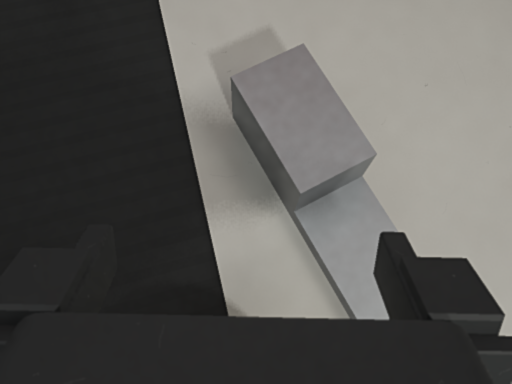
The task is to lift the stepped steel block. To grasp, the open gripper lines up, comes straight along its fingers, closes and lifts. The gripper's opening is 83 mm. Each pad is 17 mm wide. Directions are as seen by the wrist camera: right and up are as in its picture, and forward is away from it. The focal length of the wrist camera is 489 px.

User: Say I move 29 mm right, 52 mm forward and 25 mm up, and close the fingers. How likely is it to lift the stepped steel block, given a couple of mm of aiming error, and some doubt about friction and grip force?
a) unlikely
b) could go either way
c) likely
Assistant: a

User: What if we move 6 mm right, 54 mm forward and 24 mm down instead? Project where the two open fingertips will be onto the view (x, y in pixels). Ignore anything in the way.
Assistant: [166, 286] and [359, 290]
